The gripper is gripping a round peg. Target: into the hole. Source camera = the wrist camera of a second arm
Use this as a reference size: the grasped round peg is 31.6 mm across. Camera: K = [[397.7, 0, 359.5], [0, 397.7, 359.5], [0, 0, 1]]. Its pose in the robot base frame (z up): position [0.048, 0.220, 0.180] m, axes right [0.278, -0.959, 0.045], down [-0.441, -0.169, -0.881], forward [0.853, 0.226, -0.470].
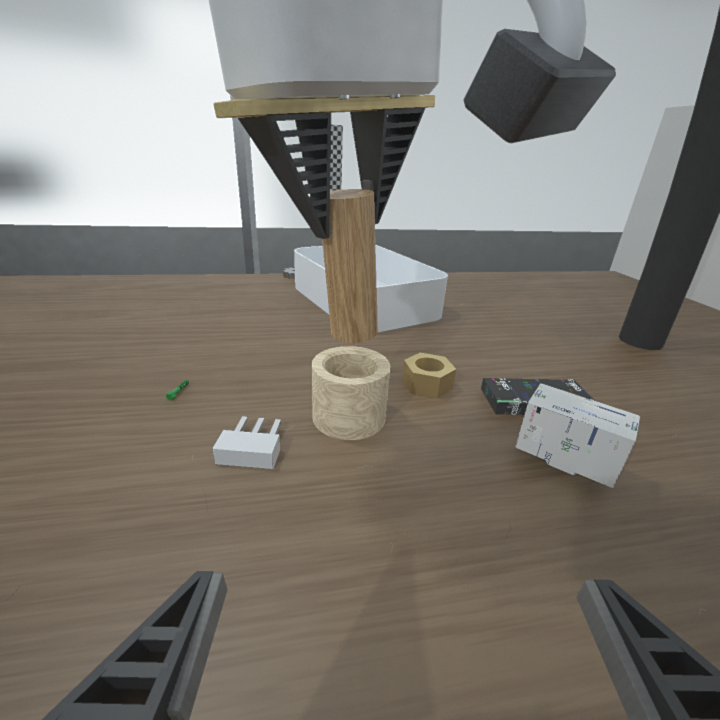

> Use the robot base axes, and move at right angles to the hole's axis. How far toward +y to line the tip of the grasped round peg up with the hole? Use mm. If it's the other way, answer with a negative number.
1

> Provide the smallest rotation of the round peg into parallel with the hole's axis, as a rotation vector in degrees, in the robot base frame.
[4, 5, 0]

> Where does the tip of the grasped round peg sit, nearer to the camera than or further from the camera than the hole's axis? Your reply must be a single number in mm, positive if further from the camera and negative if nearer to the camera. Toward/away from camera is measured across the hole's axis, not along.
0

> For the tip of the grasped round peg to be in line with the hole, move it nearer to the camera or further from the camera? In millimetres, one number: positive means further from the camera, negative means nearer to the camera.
0

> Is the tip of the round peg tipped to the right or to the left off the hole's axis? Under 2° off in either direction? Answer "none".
Right

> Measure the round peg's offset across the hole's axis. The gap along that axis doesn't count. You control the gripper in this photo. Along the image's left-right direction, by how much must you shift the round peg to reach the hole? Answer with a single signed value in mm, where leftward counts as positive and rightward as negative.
+1 mm

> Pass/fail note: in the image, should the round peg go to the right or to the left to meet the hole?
To the left

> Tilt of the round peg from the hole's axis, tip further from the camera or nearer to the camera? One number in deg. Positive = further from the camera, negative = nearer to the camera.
3.6

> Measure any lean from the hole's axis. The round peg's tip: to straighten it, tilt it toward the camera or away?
Toward, by 3.6°.

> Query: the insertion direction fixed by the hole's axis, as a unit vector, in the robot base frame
[0.00, 0.00, -1.00]

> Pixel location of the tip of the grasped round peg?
(354, 331)

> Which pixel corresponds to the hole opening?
(351, 363)

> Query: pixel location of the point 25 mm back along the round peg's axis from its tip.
(352, 296)

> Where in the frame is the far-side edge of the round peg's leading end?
(354, 321)

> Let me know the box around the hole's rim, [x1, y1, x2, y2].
[324, 351, 377, 376]

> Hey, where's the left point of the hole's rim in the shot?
(324, 362)

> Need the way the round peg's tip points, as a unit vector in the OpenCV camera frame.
[0.05, 0.85, 0.52]

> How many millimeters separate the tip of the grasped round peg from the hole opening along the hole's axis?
25 mm

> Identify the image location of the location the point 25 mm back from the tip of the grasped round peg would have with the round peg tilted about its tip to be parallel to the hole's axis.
(356, 296)

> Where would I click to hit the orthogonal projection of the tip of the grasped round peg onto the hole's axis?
(352, 331)

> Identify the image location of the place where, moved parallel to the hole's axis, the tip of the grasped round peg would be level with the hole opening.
(353, 363)
